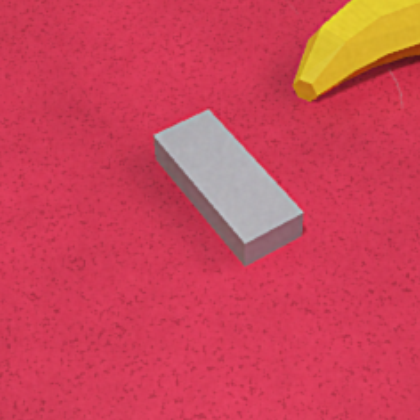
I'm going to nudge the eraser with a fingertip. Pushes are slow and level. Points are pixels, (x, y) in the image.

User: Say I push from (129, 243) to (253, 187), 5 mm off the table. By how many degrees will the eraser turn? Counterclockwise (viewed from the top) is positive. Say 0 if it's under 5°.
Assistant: 43
